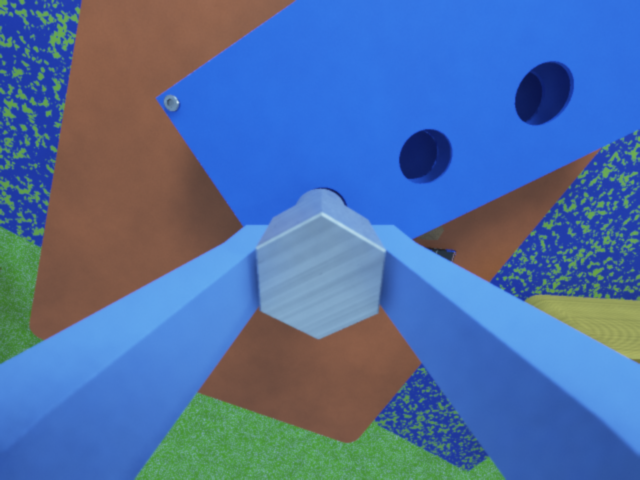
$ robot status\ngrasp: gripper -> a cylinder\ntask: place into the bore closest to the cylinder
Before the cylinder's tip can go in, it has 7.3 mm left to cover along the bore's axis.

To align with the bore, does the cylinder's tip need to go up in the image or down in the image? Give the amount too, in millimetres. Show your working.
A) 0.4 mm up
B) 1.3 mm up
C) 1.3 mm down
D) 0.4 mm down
Tip at [320, 213], bore at [323, 212]
Gap along the axis ≈ 7.3 mm
Pushed straight in, it lands at [319, 209]
Its miss has a component of 2.4 px up in the image
Scale that way ≈ 1.9 px/mm
Offset = 2.4 / 1.9 = 1.3 mm
Answer: C
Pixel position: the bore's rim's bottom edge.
[322, 235]
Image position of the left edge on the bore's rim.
[298, 212]
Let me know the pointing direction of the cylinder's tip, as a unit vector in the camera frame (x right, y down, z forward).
[0.00, -0.36, 0.93]
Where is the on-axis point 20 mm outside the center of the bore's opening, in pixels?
[323, 223]
